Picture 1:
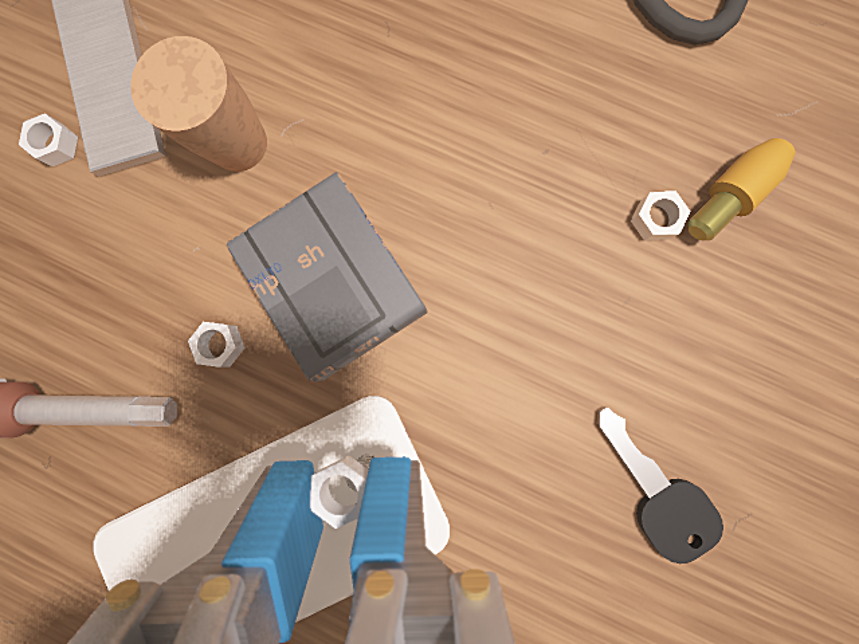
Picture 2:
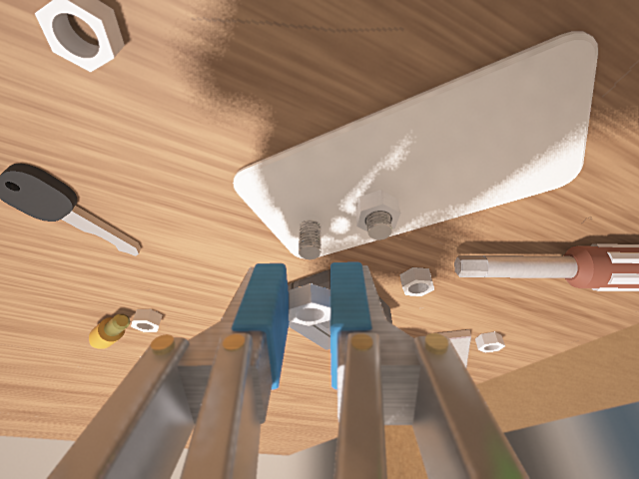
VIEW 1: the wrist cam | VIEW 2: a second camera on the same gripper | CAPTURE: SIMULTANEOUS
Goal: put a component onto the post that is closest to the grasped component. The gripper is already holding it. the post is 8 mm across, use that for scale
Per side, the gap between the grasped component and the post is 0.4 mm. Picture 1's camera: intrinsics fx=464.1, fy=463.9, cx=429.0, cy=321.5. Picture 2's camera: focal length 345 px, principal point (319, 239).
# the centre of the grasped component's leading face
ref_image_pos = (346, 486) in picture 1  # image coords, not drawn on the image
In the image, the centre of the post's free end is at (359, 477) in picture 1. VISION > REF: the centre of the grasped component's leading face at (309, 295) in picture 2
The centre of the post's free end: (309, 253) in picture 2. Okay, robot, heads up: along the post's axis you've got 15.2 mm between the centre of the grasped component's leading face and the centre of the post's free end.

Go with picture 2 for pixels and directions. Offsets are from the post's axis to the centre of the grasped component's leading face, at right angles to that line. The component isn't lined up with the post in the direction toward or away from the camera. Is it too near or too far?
Too far
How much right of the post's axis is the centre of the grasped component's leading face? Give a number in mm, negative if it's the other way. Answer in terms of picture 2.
0.1
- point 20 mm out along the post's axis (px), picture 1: (342, 500)
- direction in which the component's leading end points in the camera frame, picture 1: [0.10, 0.07, 0.99]
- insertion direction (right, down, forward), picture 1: [0.04, 0.07, 1.00]
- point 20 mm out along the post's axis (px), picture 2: (308, 306)
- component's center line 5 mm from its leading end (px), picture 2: (309, 309)
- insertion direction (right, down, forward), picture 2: [0.00, -0.77, 0.64]
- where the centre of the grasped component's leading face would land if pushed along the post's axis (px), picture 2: (309, 256)
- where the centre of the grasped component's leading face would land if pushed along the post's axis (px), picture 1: (359, 470)
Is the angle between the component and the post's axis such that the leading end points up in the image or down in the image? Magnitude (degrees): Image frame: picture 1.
0.3° up
